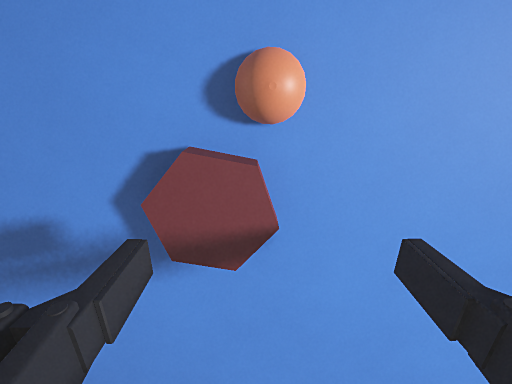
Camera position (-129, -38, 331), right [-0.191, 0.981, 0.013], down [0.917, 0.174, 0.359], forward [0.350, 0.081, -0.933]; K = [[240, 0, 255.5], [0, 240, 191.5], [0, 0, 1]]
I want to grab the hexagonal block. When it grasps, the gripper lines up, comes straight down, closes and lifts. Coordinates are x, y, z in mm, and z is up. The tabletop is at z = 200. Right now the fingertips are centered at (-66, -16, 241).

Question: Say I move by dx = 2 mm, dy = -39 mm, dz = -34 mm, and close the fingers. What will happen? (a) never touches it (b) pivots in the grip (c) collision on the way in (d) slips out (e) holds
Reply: e

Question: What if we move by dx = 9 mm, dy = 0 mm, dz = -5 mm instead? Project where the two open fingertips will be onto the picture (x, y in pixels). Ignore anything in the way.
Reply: (153, 266) and (384, 265)

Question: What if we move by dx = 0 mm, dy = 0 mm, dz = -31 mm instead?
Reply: (172, 223) and (366, 223)

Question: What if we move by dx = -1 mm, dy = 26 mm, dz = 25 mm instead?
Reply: (196, 308) and (503, 306)
